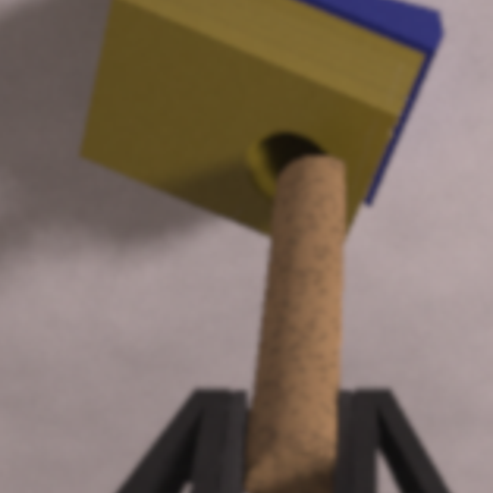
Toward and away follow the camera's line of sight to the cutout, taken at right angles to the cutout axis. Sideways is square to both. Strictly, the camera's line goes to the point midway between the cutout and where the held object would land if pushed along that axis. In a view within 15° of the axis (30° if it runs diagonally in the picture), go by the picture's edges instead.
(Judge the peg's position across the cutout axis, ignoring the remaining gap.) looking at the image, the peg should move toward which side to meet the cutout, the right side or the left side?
the left side
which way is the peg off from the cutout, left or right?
right
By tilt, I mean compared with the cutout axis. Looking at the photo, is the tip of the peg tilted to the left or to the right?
To the left.
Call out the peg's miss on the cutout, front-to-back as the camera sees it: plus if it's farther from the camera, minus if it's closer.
-3.2 mm
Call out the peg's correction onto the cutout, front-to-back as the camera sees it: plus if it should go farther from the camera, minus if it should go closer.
+3.2 mm
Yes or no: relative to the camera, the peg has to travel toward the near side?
No
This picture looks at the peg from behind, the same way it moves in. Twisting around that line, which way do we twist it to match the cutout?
Clockwise.
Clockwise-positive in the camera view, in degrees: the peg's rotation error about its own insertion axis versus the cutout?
-18°
